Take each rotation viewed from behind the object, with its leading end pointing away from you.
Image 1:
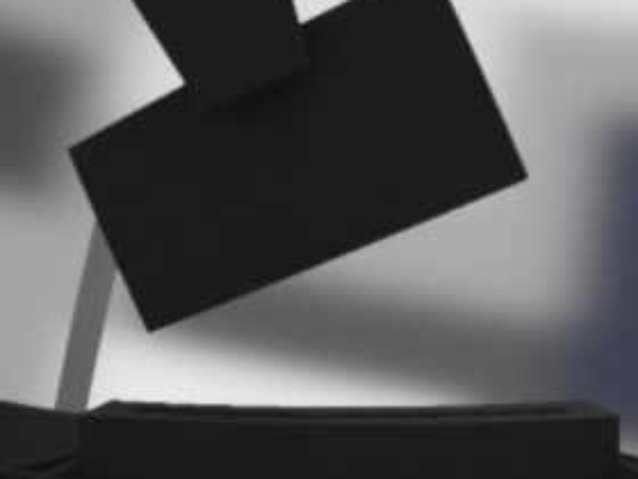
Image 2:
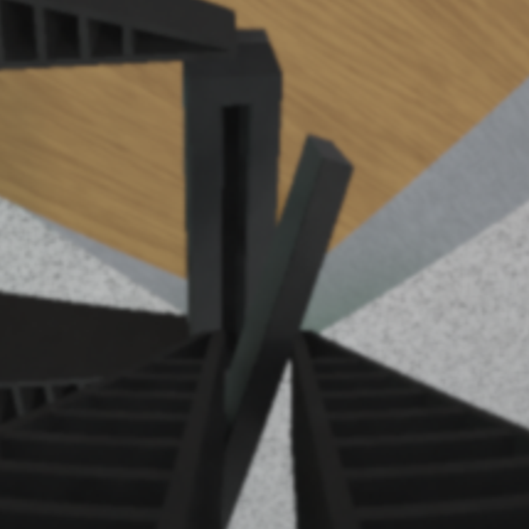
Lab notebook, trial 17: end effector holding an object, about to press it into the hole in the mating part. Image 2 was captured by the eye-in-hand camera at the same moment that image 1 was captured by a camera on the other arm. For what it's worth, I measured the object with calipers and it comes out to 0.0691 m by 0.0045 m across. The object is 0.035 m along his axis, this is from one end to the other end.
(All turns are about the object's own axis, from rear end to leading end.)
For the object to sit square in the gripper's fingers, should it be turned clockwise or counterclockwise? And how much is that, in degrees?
Counterclockwise, 18 degrees
